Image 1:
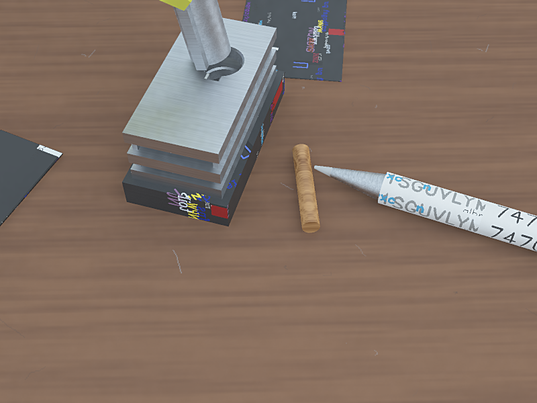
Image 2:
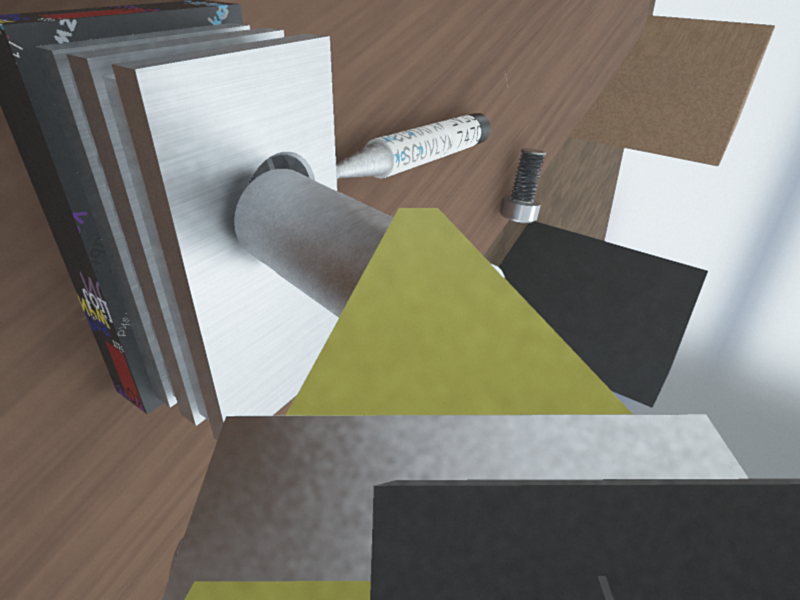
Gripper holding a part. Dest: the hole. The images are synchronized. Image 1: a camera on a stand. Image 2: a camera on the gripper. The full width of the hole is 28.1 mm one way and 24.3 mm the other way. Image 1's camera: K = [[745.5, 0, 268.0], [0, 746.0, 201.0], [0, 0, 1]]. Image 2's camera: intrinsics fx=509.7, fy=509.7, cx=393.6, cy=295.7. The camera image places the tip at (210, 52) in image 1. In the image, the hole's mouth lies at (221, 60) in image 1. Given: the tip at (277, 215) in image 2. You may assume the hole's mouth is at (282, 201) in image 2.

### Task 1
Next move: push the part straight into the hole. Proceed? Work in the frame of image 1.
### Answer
No. Tilt the part's back end 10.8° right and 5.2° to the near side, pivoting on its tip. Move the part 5.9 mm right and 2.1 mm to the near side. Then guide it straight in.
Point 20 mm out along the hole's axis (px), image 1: (219, 32)
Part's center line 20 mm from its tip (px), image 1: (201, 23)
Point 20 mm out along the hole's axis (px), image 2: (341, 222)
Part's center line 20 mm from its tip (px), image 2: (326, 243)
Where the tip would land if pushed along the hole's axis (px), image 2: (265, 210)
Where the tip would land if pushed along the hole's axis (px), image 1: (211, 58)
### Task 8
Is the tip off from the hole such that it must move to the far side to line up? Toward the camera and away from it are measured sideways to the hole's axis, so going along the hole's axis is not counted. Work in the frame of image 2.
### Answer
Yes
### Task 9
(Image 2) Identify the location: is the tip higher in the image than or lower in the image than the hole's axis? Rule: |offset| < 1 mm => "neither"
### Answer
Lower
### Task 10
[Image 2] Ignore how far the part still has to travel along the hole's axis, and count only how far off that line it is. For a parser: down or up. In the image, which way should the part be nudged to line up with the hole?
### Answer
up
